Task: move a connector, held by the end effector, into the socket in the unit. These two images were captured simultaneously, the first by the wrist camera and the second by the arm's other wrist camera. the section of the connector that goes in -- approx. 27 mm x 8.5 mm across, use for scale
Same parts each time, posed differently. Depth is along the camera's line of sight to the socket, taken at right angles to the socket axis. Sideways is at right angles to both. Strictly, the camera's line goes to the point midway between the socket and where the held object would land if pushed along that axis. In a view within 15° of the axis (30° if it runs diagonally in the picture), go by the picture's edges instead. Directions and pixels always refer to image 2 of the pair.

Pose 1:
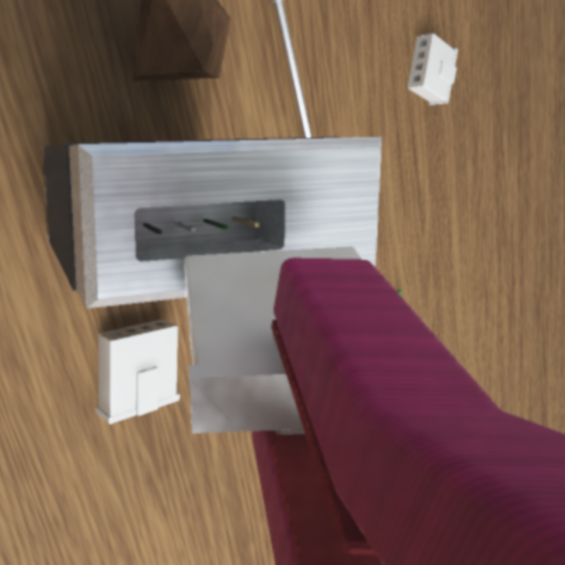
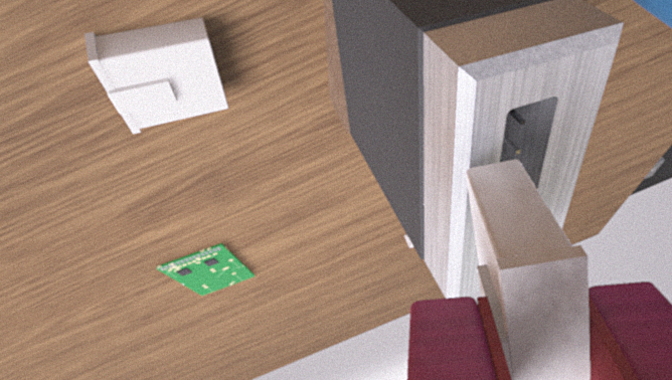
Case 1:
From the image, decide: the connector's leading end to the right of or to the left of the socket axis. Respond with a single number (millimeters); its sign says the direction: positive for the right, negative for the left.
-9.3

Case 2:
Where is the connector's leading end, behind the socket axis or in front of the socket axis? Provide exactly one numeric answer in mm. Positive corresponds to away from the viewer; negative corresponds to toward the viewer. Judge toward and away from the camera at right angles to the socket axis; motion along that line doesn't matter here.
+2.3

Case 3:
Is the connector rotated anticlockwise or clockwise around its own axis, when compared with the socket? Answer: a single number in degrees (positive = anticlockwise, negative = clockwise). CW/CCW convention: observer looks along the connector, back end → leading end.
+5

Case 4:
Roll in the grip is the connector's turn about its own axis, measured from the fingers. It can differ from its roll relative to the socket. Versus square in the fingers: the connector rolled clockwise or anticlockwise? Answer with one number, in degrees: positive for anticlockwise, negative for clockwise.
+5
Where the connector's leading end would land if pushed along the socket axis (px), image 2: (482, 210)
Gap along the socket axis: 6.1 mm

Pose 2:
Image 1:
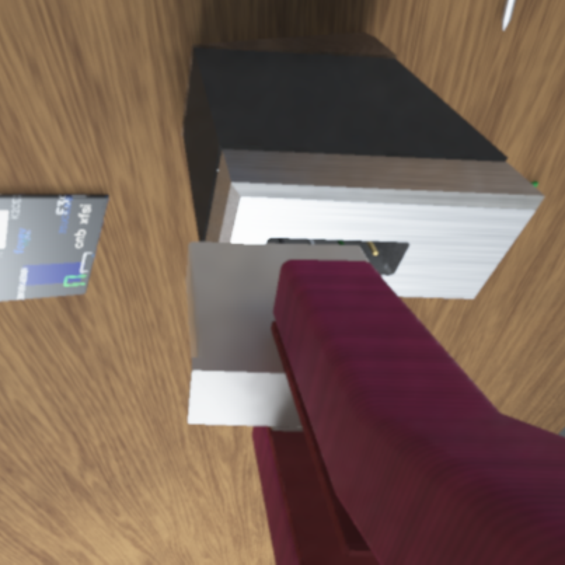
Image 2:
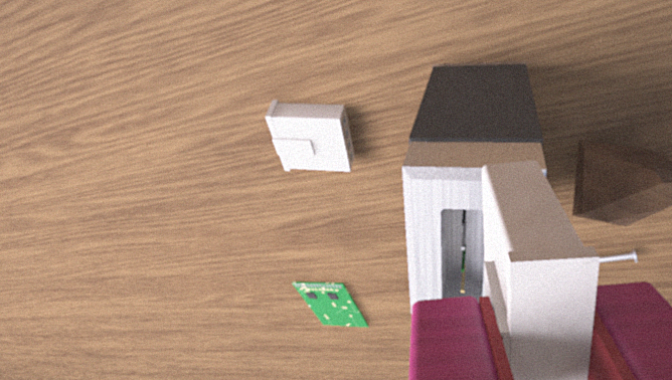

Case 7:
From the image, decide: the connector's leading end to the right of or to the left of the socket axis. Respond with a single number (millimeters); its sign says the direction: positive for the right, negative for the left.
+8.5

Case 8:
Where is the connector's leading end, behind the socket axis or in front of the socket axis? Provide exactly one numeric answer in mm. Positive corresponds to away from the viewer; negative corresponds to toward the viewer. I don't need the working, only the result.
-16.3

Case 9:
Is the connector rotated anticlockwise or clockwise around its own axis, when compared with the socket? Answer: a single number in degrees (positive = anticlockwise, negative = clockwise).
+3

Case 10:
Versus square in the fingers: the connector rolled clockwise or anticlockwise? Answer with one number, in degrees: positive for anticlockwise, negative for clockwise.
0
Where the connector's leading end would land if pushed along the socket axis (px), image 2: (507, 198)
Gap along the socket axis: 11.7 mm

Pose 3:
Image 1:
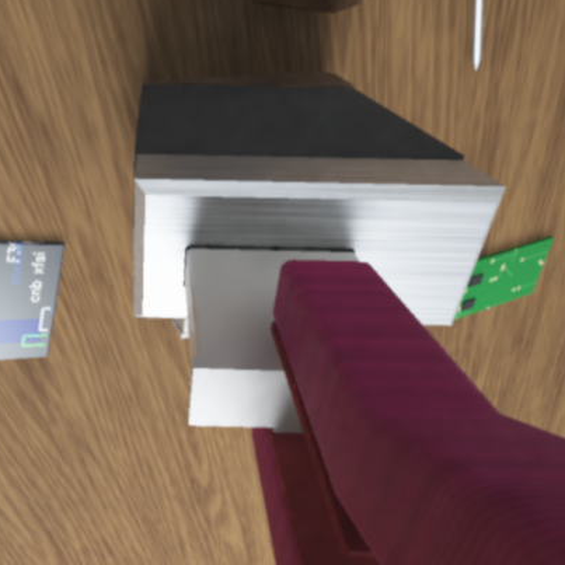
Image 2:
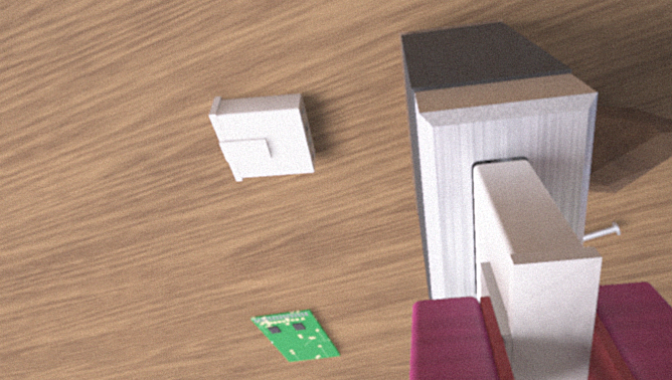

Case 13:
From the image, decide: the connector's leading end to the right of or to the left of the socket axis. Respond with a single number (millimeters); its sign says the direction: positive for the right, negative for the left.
0.0

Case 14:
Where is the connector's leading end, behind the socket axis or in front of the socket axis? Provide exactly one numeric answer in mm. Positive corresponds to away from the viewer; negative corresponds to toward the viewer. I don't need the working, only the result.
0.0

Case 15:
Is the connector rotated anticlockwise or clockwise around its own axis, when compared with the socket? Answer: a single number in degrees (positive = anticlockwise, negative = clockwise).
0

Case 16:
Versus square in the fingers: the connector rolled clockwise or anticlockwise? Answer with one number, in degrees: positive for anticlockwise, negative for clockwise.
0
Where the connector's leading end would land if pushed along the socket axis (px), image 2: (499, 231)
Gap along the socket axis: 0.7 mm

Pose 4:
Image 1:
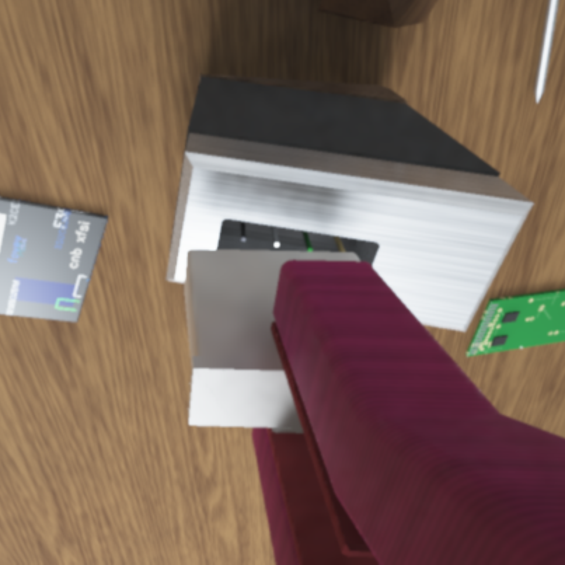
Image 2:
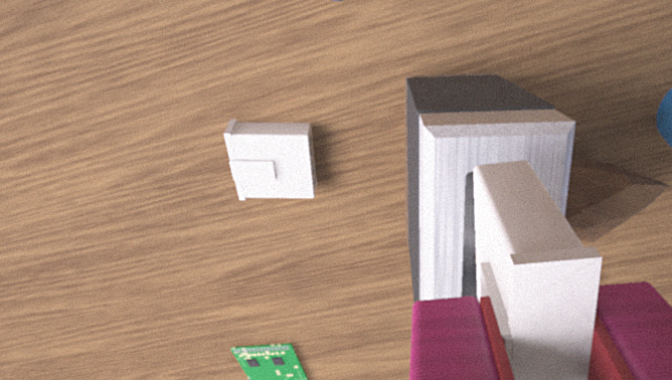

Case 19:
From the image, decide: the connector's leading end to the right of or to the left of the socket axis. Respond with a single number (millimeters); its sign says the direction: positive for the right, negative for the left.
+2.6

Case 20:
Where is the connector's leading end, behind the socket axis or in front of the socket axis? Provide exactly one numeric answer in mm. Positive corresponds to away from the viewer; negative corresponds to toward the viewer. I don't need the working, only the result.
-4.8

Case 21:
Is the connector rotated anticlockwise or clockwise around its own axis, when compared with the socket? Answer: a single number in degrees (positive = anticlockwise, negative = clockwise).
+5

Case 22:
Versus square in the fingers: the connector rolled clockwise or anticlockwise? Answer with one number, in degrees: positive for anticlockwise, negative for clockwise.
0
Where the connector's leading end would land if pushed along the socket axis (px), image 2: (490, 213)
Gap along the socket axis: 9.0 mm

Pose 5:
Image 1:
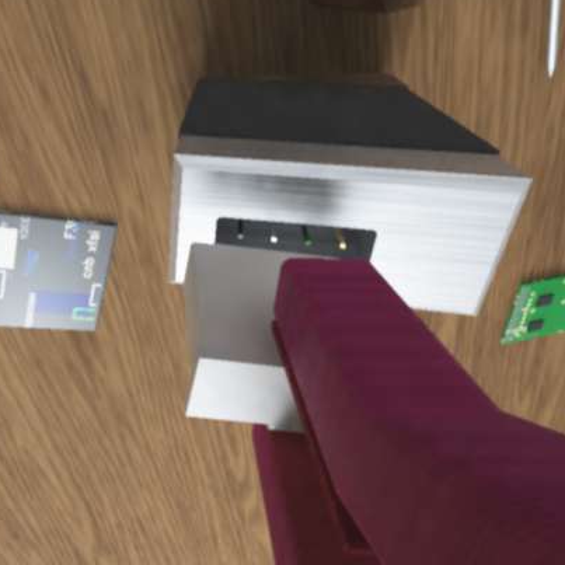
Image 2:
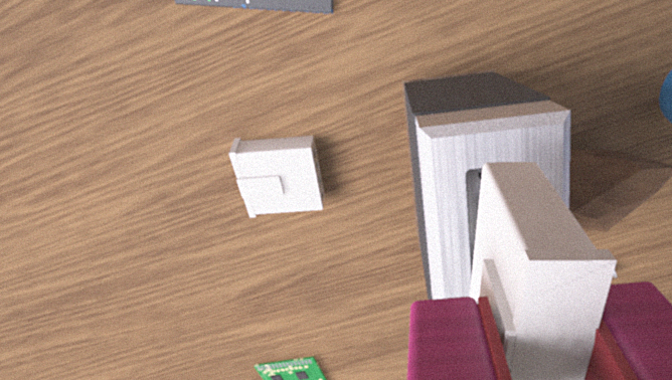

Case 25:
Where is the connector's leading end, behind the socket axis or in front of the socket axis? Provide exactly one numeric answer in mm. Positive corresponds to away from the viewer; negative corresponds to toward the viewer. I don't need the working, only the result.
-4.4

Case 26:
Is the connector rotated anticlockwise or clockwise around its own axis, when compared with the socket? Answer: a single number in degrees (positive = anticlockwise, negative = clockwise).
-6

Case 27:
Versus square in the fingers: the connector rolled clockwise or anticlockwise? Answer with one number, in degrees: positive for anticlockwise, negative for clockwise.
-6
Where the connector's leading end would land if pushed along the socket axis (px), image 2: (489, 213)
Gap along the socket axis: 9.3 mm

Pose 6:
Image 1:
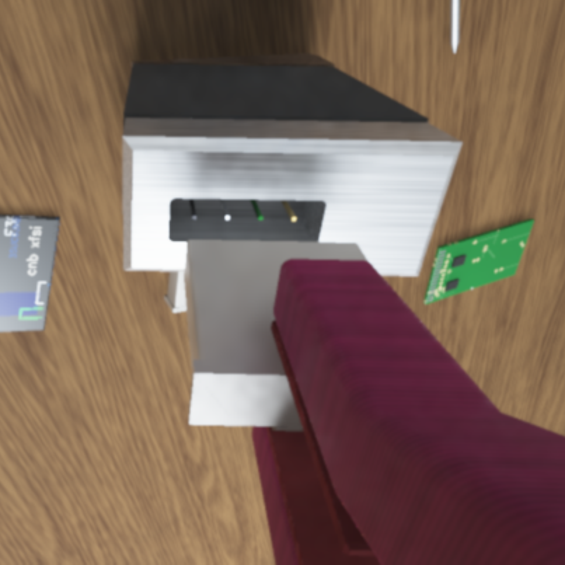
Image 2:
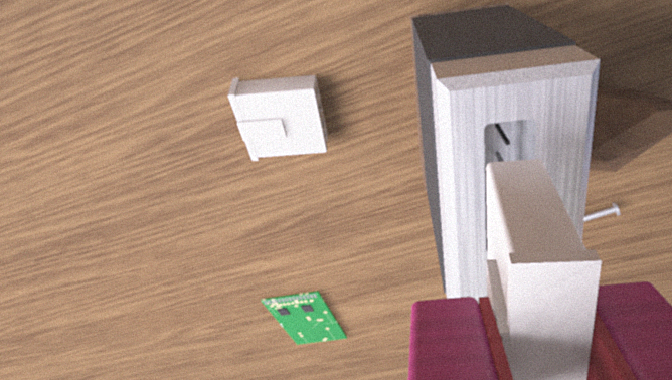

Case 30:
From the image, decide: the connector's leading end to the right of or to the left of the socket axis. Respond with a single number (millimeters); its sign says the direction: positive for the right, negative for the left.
-2.4

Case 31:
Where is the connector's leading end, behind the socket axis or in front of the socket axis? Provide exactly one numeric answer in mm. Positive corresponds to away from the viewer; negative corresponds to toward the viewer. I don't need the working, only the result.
+1.3

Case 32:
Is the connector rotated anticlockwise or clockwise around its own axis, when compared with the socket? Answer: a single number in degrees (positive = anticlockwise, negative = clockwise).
0

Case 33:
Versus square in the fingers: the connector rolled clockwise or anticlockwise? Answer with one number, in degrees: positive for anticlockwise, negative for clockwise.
0
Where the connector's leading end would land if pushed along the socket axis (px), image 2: (499, 202)
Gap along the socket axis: 10.4 mm
